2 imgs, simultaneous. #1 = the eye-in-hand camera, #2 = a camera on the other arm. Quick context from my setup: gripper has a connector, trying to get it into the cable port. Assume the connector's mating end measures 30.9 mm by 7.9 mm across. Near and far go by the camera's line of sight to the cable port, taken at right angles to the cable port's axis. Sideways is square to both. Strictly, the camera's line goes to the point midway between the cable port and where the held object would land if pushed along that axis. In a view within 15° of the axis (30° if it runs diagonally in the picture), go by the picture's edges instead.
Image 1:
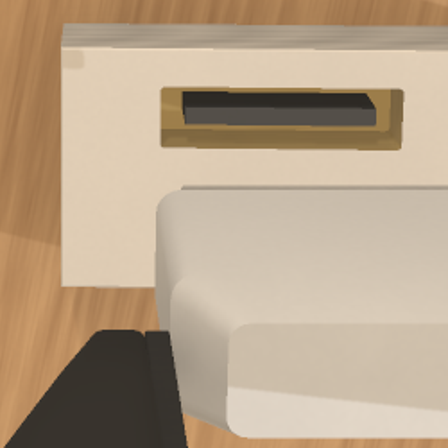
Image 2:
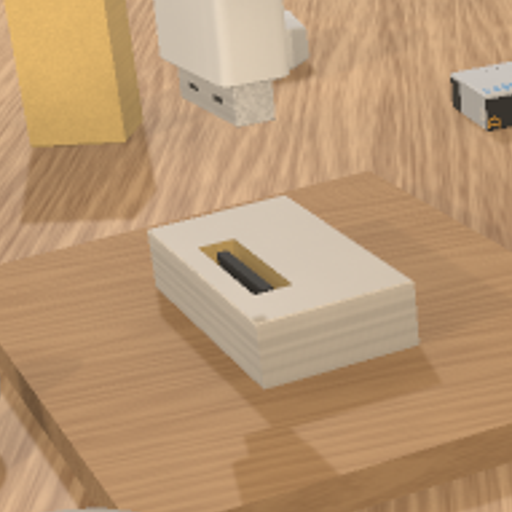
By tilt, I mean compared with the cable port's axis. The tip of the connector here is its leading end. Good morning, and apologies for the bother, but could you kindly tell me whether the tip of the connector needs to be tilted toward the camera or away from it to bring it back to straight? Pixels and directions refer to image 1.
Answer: Away
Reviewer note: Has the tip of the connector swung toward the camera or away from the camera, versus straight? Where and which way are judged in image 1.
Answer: The tip has swung 2.7° toward the camera.
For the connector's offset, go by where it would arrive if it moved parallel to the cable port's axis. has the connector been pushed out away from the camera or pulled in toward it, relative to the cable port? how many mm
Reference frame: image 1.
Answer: pushed out away from the camera, 1 mm
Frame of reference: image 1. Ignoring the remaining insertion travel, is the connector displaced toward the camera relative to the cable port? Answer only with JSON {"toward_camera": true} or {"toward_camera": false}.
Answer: {"toward_camera": false}
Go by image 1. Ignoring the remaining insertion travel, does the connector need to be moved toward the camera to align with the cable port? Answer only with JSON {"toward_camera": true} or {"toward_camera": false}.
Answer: {"toward_camera": true}
